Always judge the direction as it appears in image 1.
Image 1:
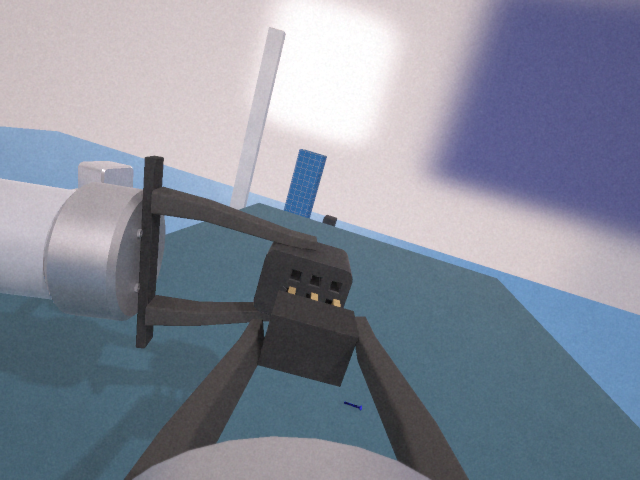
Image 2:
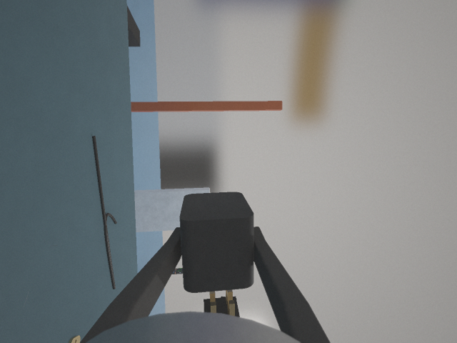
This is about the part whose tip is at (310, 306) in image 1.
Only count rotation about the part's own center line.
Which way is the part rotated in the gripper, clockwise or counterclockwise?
clockwise
